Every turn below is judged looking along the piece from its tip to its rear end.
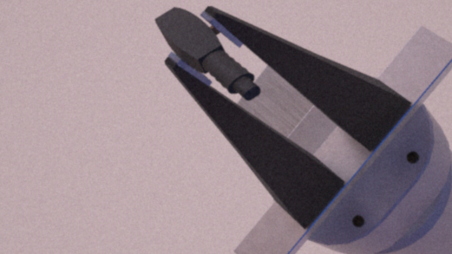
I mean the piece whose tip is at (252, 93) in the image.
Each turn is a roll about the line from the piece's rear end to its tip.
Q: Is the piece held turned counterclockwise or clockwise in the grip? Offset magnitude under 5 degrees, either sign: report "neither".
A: clockwise
